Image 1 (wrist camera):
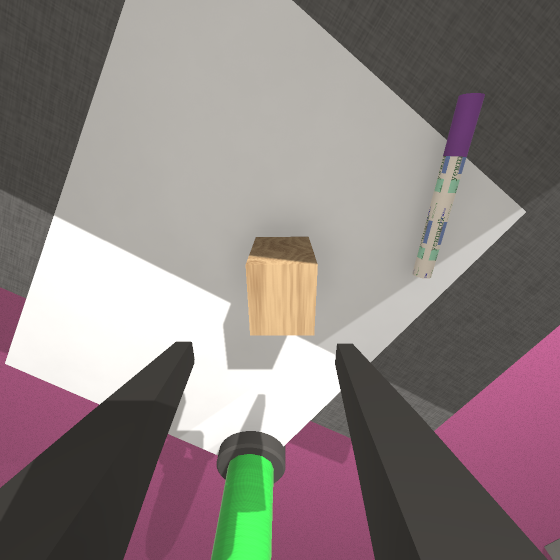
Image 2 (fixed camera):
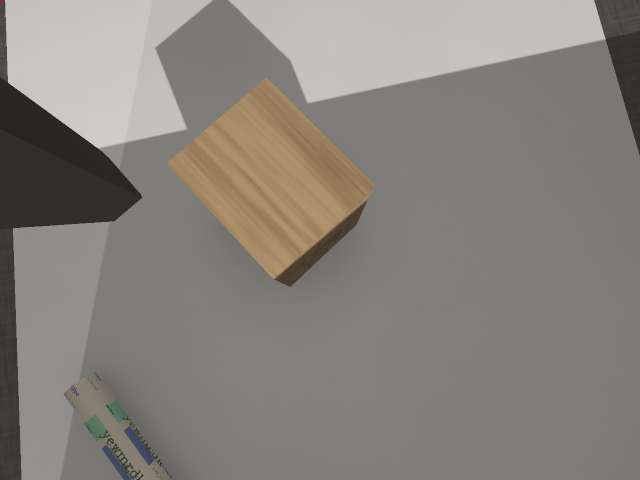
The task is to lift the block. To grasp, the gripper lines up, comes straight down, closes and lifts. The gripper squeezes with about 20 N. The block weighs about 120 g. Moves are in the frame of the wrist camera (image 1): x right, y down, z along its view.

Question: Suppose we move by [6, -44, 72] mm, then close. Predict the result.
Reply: It's held firmly, and lifts cleanly.
